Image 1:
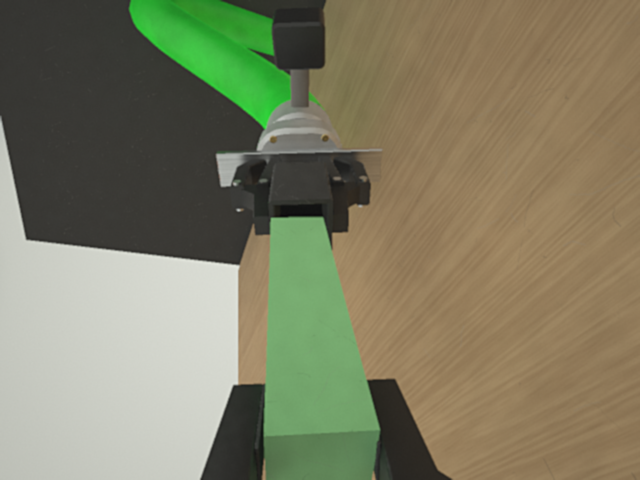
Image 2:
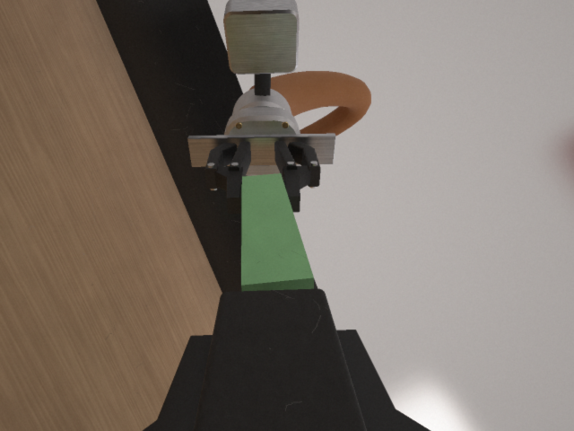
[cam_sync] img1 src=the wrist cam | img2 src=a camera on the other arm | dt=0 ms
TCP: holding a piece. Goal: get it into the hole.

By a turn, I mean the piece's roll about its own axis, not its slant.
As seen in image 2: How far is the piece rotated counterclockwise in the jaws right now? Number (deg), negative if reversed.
+2.7

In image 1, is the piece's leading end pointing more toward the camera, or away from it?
away
